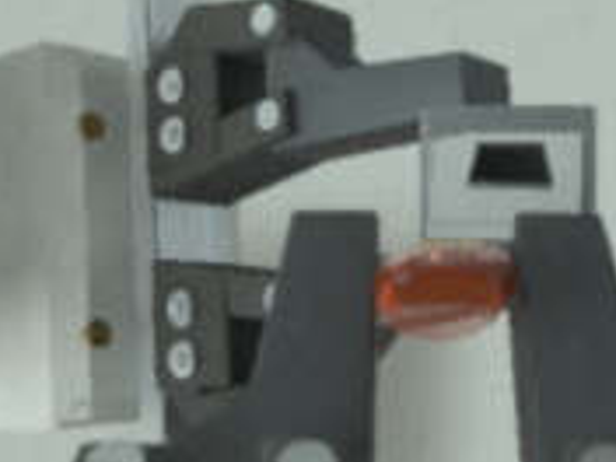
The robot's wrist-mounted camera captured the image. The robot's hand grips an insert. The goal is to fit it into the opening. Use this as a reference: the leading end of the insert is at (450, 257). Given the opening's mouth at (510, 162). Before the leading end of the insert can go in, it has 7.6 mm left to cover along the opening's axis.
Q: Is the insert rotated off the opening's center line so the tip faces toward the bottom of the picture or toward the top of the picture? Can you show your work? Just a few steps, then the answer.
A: Tip at (450, 257)
30 mm back along its center line: (443, 291)
If it were straight, that would be at (444, 241)
The difference has a component of 50.2 px toward the bottom of the picture
At about 11.44 px/mm, that's 50.2 / 11.44 = 4.4 mm
Its rear end leans asin(4.4 / 30) = 8° that way, so its tip points toward the top of the picture
=> Up
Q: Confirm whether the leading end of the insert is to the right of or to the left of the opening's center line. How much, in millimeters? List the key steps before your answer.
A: Tip at (450, 257), opening at (510, 162)
Gap along the axis ≈ 7.6 mm
Pushed straight in, it lands at (451, 260)
Its miss has a component of 59.1 px to the left
Scale that way ≈ 8.37 px/mm
Offset = 59.1 / 8.37 = 7.1 mm
=> Left, 7.1 mm
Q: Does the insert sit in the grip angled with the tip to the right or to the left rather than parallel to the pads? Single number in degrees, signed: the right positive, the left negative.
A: 4
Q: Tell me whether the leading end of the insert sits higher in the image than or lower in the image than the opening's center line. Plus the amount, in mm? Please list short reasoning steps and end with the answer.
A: Tip at (450, 257), opening at (510, 162)
Gap along the axis ≈ 7.6 mm
Pushed straight in, it lands at (451, 260)
Its miss has a component of 97.4 px toward the bottom of the picture
Scale that way ≈ 8.33 px/mm
Offset = 97.4 / 8.33 = 11.7 mm
=> Lower, 11.7 mm
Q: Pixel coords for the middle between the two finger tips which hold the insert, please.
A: (444, 257)
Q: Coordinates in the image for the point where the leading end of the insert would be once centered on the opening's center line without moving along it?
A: (512, 153)
